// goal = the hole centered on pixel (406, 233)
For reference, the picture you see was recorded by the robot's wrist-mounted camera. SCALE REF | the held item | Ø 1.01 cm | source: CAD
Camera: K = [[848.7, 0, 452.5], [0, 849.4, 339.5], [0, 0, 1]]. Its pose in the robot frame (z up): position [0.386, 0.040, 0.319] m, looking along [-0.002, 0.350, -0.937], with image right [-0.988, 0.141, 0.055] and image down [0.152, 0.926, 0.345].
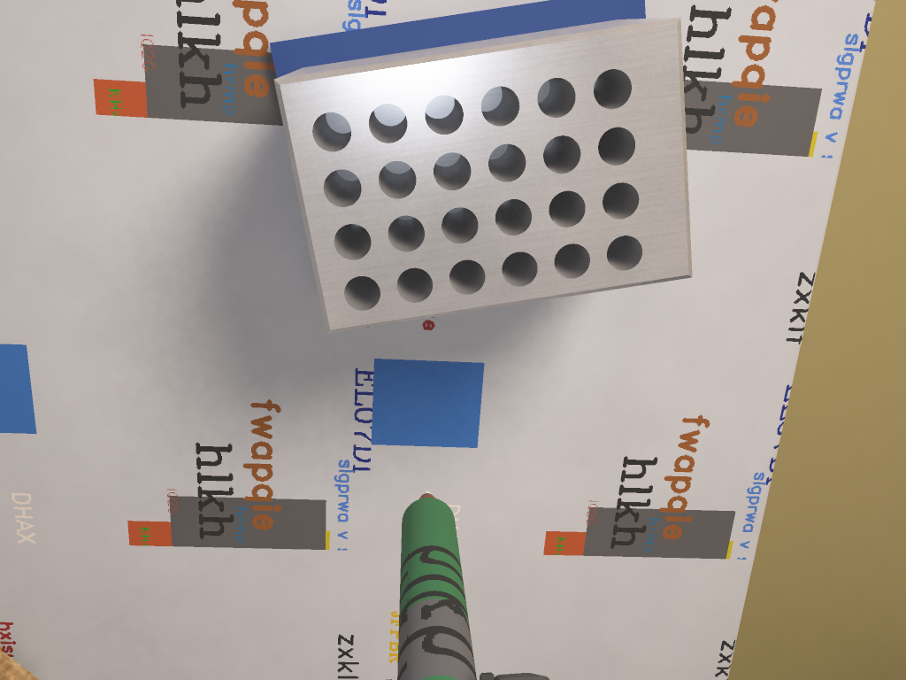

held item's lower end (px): x=426, y=493
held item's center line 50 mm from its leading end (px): x=432, y=603
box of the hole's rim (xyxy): [387, 215, 424, 251]
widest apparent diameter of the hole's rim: 37 px
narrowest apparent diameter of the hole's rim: 36 px
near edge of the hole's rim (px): x=405, y=215
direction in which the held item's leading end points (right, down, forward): [-0.05, -0.16, 0.99]
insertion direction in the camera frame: [-0.06, -0.35, 0.94]

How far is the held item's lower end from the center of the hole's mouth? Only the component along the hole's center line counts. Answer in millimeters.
Can't tell exactly when looking along the axis: probably 62 to 88 mm. A look from the side would settle it.
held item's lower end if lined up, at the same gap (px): x=407, y=332
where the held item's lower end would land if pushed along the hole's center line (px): x=419, y=350

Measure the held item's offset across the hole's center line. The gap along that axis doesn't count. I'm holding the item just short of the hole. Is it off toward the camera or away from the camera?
It's off away from the camera.

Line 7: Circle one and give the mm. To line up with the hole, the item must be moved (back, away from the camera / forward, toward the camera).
Forward, toward the camera, 36.0 mm

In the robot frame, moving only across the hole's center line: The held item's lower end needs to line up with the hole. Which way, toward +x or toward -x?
-x

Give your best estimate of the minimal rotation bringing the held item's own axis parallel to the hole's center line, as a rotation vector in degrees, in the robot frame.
[-11, 1, 0]

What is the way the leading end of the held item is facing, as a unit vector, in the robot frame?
[0.02, 0.19, -0.98]

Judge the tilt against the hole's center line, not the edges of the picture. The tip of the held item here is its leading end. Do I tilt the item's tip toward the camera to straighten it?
Yes.

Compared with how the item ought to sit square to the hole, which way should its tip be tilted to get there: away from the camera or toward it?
Toward it
